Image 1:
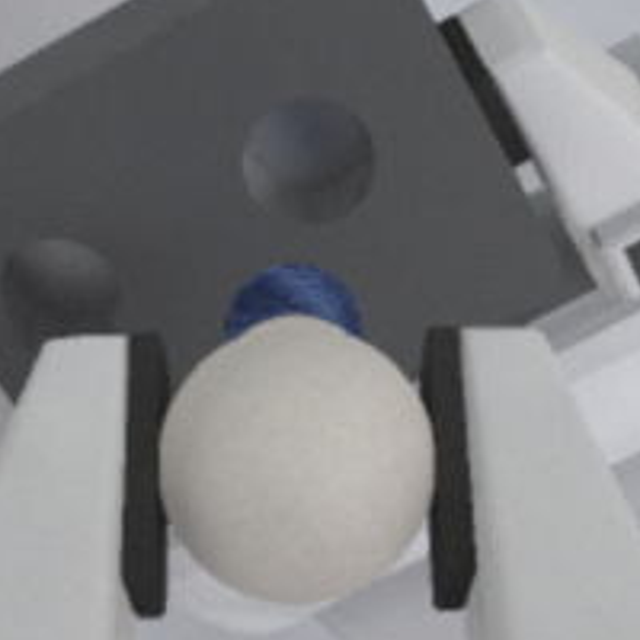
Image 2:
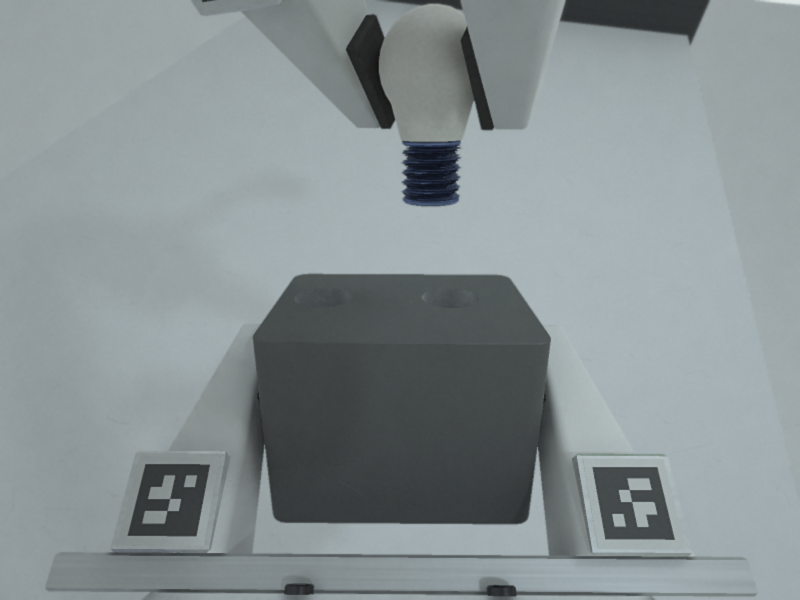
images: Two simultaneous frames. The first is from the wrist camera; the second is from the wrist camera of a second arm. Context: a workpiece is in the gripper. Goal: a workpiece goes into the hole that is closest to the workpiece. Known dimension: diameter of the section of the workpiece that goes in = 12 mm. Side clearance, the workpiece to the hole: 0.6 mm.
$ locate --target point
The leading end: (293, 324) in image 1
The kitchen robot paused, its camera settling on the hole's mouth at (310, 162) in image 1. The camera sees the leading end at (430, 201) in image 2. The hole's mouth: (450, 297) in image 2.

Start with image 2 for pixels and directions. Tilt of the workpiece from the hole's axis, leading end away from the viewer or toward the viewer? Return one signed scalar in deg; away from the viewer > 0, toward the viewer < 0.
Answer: 1.9

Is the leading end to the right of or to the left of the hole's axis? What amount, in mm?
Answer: 5 mm left

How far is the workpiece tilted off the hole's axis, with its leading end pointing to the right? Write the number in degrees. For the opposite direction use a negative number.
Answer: 0.7

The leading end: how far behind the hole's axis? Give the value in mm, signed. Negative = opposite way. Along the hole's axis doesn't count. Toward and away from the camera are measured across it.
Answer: -7

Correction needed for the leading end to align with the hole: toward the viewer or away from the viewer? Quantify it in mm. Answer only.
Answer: 7 mm away
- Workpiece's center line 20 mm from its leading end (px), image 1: (296, 432)
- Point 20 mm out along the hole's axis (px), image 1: (314, 225)
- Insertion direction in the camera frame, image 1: [-0.02, -0.33, 0.94]
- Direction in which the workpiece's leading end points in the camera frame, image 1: [-0.03, -0.36, 0.93]
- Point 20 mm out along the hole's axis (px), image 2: (453, 211)
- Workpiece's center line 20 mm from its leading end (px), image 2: (432, 94)
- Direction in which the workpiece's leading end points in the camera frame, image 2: [0.01, 0.93, 0.38]
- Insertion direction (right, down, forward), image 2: [0.00, 0.94, 0.35]
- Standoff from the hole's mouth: 23 mm
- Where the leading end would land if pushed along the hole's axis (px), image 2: (427, 307)
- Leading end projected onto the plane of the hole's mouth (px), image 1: (291, 239)
